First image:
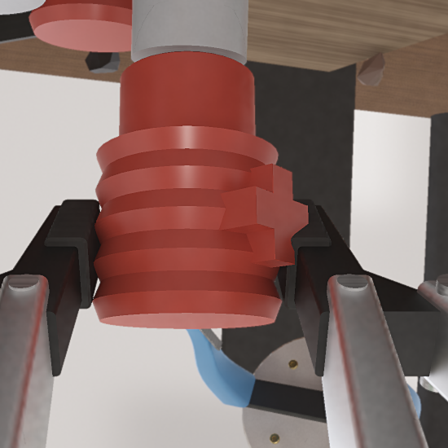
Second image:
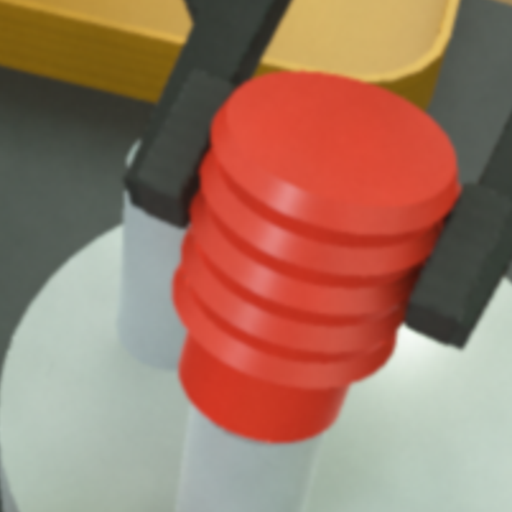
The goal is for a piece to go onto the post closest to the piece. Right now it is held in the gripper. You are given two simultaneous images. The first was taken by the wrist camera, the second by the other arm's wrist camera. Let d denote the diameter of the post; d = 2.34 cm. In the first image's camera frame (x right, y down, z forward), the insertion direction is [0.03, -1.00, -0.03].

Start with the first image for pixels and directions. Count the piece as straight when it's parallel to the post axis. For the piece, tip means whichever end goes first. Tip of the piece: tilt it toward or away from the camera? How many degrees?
Toward, 13°
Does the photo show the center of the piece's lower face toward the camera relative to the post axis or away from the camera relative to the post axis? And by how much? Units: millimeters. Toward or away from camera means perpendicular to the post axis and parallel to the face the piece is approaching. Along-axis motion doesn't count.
Away, 2 mm
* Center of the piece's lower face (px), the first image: (187, 81)
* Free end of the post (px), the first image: (188, 60)
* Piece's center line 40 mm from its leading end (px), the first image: (187, 274)
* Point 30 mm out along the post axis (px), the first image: (184, 208)
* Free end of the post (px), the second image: (264, 387)
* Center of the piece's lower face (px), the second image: (260, 383)
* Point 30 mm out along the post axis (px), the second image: (288, 271)
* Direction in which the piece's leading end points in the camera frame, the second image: [-0.17, 0.75, 0.63]
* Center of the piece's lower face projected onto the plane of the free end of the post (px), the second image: (257, 396)
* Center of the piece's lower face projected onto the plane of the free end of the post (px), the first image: (187, 62)
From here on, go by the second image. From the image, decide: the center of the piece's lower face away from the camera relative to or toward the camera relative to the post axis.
Toward
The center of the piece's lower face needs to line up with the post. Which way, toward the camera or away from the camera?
Away
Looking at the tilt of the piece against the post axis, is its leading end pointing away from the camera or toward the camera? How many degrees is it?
Toward, 12 deg
